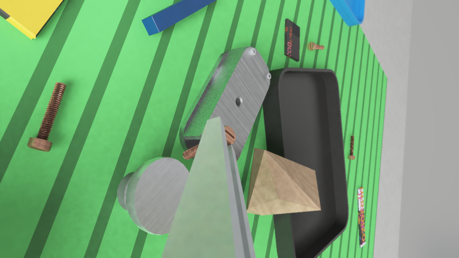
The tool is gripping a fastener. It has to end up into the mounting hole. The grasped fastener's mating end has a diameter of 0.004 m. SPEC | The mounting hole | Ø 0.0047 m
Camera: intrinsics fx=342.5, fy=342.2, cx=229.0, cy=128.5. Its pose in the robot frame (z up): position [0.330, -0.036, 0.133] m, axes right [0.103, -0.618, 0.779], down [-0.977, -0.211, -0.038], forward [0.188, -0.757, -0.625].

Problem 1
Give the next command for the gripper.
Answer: Swing the fastener's rear end 19 degrees toward the bottom of the picture, pivoting on its tip. Shift the fastener 25 mm toward the top of the picture and 50 mm further from the camera. Then slide it straight in.
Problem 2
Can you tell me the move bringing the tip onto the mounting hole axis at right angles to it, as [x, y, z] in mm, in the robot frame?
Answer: [36.5, -41.9, 0.0]
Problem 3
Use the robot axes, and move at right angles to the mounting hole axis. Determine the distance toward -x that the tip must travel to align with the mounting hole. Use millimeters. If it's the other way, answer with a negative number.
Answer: -37
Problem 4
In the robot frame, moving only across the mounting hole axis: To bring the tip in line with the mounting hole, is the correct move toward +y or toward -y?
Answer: -y
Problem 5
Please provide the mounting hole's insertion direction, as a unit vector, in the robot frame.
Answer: [0.00, 0.00, -1.00]
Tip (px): (186, 155)
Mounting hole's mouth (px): (239, 101)
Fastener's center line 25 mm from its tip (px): (228, 134)
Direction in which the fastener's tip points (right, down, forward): [-0.73, 0.37, 0.58]
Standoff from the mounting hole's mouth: 7 mm
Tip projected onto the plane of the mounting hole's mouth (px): (174, 155)
